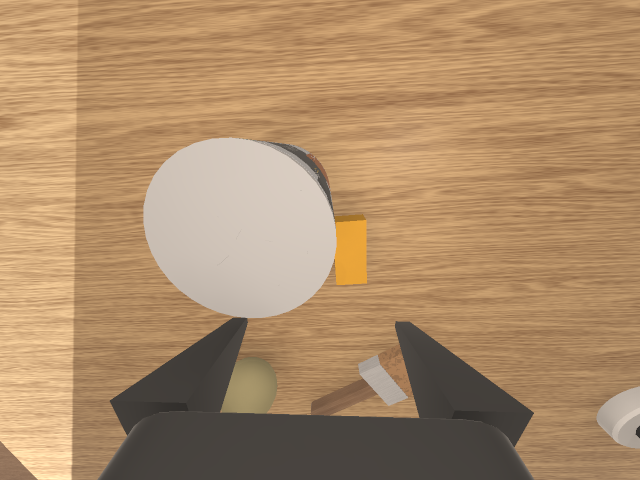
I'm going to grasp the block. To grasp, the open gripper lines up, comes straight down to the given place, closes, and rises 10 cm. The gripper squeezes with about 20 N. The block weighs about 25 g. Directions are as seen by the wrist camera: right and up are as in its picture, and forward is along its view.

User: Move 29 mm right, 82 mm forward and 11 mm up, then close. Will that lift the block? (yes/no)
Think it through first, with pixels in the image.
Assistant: Open fingertips: (307, 277) and (397, 279)
Their height above the table: 9 mm
Way in: clear.
The fingers overlap it by 8 mm from their tips.
Width at the pads: 27 mm
Once gripped, the pads press on it head-on.
Weight: about 25 g
Center of mass: (349, 250), 28 mm horizontally from the middle of where it's gripped
The pads can hold that.
Answer: yes
